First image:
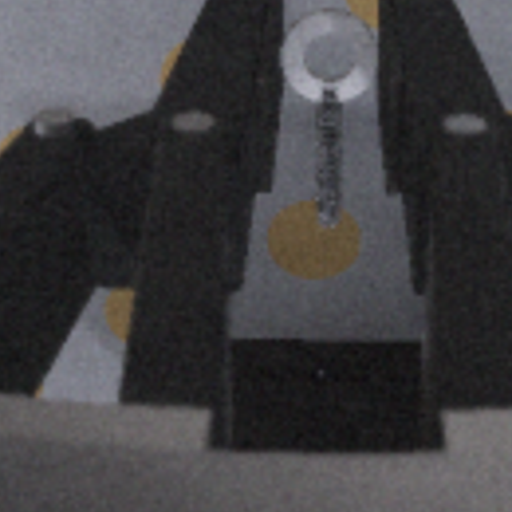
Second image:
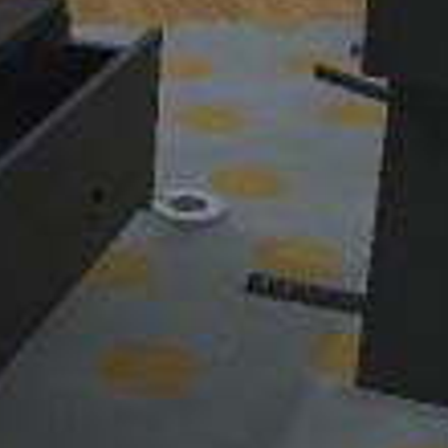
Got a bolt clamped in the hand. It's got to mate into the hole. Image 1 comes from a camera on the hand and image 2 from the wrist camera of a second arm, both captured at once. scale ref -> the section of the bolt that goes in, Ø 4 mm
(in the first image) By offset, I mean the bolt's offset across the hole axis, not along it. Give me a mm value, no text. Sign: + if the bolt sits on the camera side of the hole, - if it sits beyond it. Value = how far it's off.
-8.3
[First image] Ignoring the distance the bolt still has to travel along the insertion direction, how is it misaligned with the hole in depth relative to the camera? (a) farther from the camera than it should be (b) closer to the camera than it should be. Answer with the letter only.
a
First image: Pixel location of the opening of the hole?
(324, 378)
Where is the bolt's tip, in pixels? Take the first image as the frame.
(328, 221)
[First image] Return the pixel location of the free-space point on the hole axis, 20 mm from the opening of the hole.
(325, 278)
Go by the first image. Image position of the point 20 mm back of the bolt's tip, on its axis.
(329, 108)
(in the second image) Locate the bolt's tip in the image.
(246, 281)
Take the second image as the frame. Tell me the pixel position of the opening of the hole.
(95, 203)
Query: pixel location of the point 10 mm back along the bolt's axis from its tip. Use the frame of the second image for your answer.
(308, 294)
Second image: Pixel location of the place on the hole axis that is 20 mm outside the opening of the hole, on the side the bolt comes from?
(215, 226)
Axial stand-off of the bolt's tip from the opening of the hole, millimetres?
25.8 mm
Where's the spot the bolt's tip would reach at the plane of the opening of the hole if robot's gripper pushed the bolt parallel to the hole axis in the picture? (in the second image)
(93, 250)
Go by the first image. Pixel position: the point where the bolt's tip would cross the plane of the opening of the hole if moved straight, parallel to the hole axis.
(327, 349)
